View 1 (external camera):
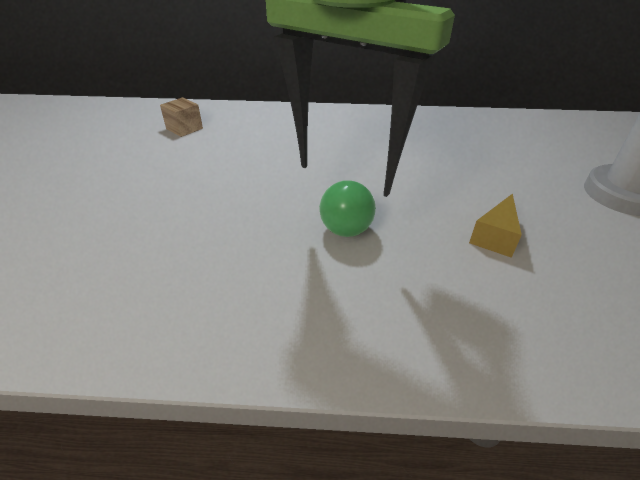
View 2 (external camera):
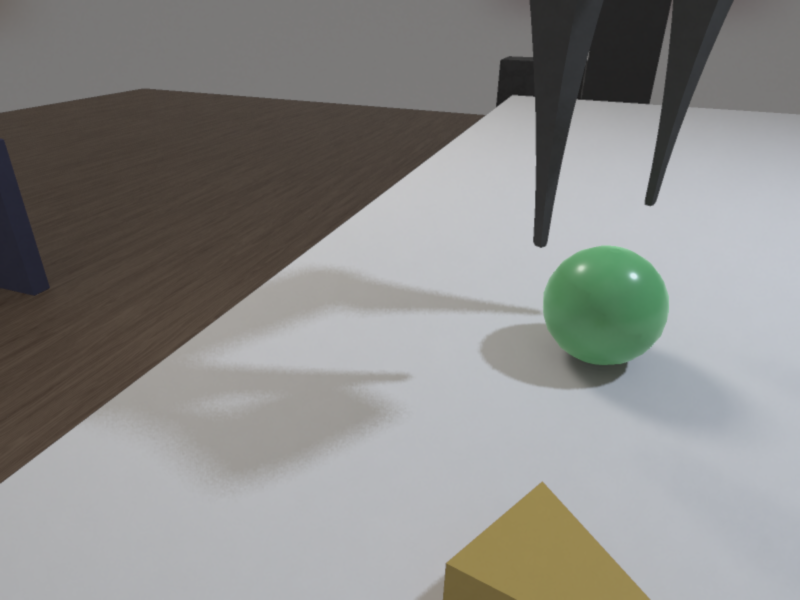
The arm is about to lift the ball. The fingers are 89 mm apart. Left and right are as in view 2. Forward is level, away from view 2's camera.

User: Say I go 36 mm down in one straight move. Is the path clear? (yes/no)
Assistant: yes
